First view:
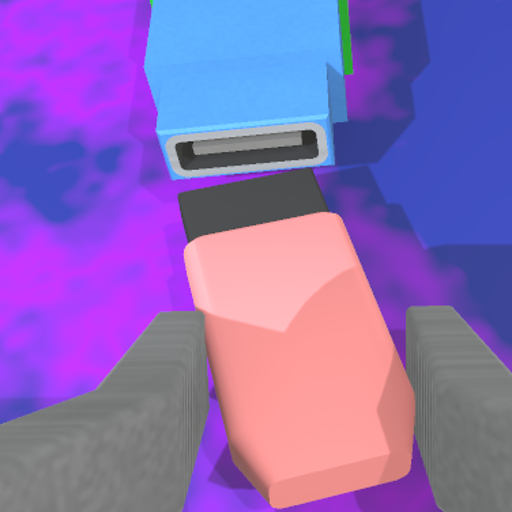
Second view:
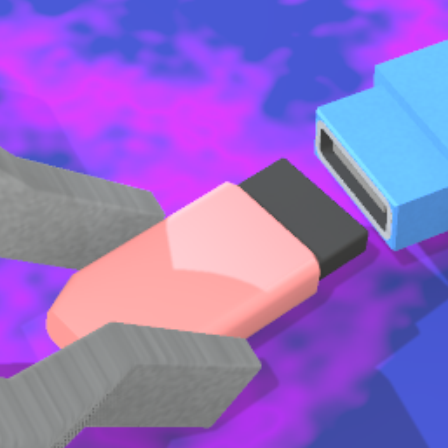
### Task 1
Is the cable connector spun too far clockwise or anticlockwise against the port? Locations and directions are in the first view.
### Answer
clockwise

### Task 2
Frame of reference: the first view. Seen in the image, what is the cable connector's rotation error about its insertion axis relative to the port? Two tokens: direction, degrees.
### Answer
clockwise 6

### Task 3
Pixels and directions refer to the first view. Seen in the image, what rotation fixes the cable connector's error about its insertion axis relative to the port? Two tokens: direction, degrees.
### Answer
anticlockwise 6

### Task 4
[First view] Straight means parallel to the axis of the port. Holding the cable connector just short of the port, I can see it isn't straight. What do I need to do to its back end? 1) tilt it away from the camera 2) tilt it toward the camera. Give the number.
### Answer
1

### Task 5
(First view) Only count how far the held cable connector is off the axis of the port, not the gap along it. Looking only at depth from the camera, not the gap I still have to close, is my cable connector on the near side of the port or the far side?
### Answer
It's on the far side.

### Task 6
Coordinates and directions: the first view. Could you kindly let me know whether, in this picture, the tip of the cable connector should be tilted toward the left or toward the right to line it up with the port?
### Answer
The tip should be tilted toward the right.
